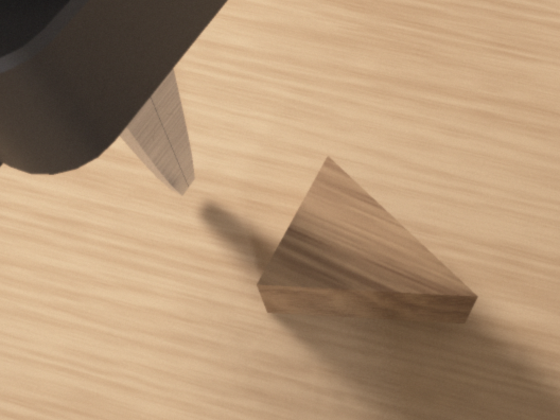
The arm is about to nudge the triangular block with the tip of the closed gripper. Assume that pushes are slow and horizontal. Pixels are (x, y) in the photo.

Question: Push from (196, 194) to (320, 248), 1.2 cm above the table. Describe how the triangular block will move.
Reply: It slides along with almost no turn.
